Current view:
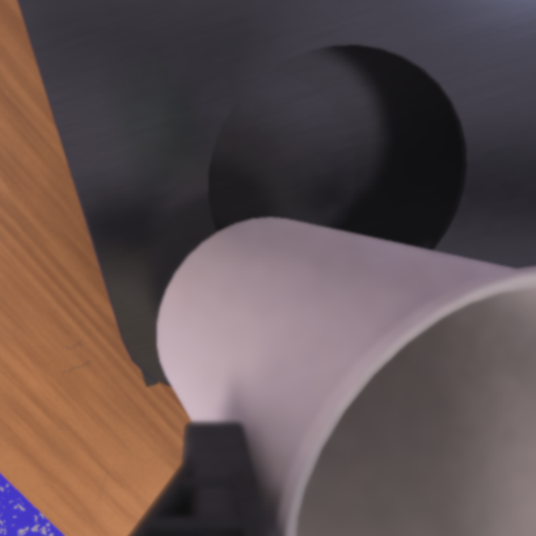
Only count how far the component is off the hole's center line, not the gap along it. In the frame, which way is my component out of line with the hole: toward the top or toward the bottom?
bottom
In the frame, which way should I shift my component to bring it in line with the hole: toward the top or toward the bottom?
top
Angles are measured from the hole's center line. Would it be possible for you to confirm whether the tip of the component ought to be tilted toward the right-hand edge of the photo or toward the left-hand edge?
It ought to be tilted toward the right-hand edge.
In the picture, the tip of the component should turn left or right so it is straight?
right
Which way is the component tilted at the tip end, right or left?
Left
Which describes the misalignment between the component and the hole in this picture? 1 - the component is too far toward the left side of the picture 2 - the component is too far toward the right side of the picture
1
